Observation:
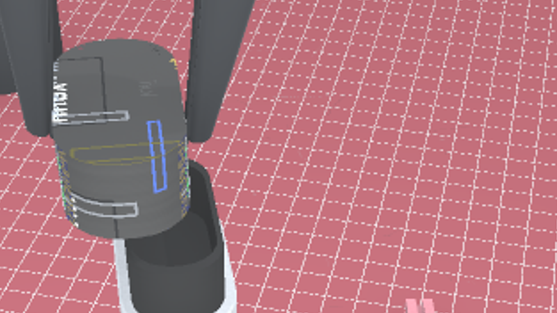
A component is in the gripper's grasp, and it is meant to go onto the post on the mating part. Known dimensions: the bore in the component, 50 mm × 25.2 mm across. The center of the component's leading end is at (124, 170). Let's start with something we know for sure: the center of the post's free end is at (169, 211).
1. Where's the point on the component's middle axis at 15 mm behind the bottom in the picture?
(119, 116)
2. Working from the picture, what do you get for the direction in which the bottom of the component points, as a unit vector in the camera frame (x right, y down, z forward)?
[0.00, 0.69, 0.73]
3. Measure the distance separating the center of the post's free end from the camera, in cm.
28.1 cm
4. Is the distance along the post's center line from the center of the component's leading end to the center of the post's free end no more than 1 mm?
No
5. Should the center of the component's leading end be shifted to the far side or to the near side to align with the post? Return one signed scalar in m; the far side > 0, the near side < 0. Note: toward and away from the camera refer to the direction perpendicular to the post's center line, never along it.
-0.0074
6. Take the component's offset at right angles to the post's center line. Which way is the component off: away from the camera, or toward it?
away
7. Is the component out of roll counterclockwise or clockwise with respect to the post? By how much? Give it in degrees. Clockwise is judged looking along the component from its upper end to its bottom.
1° clockwise
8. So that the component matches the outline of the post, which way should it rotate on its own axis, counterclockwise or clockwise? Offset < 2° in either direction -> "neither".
neither
